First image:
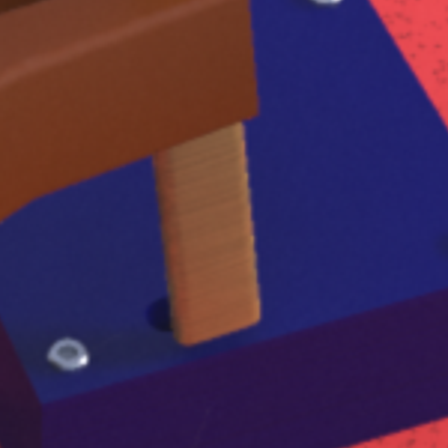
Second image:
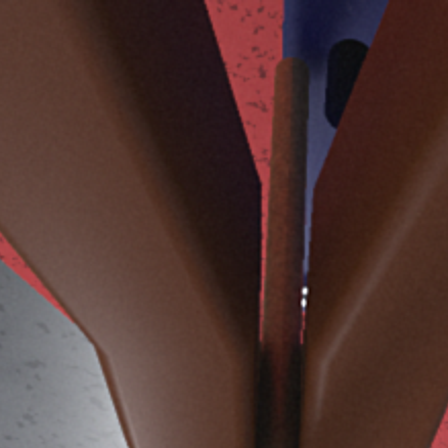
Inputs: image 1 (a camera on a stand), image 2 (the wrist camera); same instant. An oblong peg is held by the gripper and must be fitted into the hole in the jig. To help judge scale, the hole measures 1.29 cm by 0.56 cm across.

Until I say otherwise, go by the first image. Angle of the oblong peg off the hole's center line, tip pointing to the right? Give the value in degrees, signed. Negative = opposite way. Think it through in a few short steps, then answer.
Tip at (216, 324)
20 mm back along its center line: (203, 198)
If it were straight, that would be at (223, 213)
The difference has a component of 20.8 px to the left
At about 8.41 px/mm, that's 20.8 / 8.41 = 2.5 mm
Its tail end leans asin(2.5 / 20) = 7° that way, so its tip points to the right
Final answer: 7

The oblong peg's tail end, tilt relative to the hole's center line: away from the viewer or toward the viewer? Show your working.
Tip at (216, 324)
20 mm back along its center line: (203, 198)
If it were straight, that would be at (223, 213)
The difference has a component of 15.8 px away from the viewer
At about 6.17 px/mm, that's 15.8 / 6.17 = 2.6 mm
Its tail end leans asin(2.6 / 20) = 7° that way, so its tip points toward the viewer
Final answer: away

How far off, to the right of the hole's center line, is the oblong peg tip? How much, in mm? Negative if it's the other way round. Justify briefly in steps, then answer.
Tip at (216, 324), hole at (194, 307)
Gap along the axis ≈ 3.3 mm
Pushed straight in, it lands at (215, 342)
Its miss has a component of 23.4 px to the right
Scale that way ≈ 8.03 px/mm
Offset = 23.4 / 8.03 = 2.9 mm
Final answer: 2.9

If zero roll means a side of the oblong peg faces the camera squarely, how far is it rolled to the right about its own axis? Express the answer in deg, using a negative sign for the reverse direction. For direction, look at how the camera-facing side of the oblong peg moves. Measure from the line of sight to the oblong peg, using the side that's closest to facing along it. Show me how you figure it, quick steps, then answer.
Across its tip, its midline runs from (175, 338) to (258, 311)
Square to the camera, that would run from (172, 329) to (261, 319)
So it's rolled about 18° to the right
Final answer: 18

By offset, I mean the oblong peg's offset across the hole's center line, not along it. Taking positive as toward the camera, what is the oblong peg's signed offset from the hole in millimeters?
+5.6 mm
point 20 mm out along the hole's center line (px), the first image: (199, 196)
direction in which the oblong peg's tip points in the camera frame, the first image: [0.12, 0.69, 0.72]
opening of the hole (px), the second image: (349, 88)
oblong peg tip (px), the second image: (291, 101)
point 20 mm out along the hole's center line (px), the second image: (317, 219)
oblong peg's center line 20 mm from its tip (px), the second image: (286, 230)
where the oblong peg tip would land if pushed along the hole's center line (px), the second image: (296, 81)

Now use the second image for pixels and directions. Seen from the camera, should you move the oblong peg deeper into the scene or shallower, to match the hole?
Shallower

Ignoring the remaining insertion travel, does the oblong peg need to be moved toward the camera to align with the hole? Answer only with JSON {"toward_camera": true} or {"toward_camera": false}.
{"toward_camera": true}
